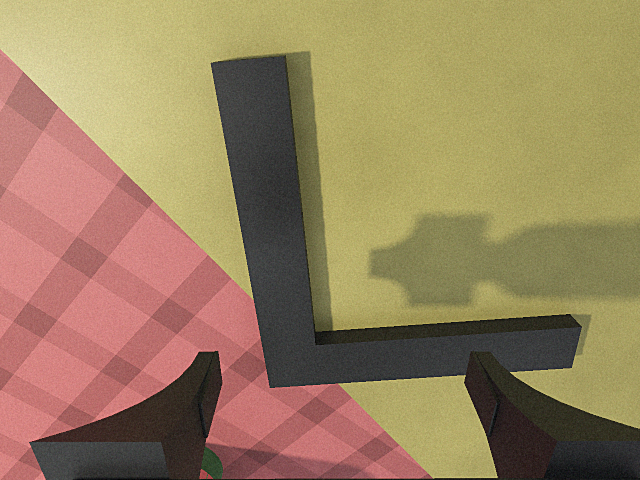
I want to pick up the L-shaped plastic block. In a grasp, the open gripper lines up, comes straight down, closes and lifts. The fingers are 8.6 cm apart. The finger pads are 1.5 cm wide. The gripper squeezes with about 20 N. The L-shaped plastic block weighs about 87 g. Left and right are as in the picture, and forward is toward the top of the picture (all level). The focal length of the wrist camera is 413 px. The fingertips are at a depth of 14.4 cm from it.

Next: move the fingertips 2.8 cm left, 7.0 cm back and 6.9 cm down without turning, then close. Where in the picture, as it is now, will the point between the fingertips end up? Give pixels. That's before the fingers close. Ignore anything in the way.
(285, 373)

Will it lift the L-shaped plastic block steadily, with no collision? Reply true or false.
false

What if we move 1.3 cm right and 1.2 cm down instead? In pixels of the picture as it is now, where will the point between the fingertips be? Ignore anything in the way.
(377, 343)

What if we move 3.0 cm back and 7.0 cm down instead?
(334, 316)

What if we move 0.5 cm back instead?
(343, 378)

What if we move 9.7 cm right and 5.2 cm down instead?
(546, 284)
